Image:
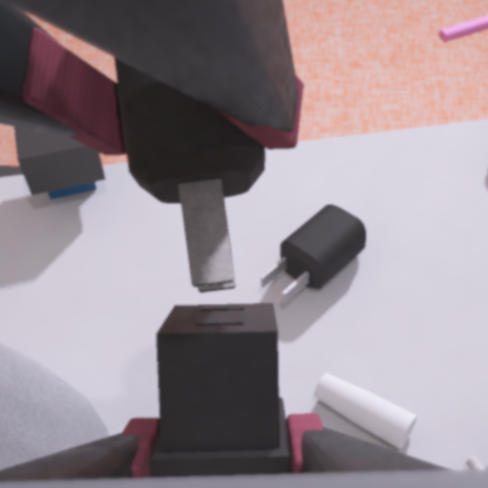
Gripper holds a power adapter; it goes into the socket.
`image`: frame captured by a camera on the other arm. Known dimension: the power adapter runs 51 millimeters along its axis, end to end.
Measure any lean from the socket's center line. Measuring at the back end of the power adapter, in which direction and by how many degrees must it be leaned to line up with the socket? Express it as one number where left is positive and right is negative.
-6°
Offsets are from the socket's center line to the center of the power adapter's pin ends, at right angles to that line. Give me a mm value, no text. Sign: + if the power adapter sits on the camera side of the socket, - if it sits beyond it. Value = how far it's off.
-2.5
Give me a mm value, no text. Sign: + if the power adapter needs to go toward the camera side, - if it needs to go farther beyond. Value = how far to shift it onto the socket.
2.5
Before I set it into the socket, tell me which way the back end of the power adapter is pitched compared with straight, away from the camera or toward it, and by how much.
Away from the camera by 12°
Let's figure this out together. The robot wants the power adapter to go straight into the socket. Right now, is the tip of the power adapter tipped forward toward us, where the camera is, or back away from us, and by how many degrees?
Forward toward us, 12 degrees.
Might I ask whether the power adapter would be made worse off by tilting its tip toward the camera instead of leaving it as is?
Yes
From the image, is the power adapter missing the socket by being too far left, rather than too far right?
Yes
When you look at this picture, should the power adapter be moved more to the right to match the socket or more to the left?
right
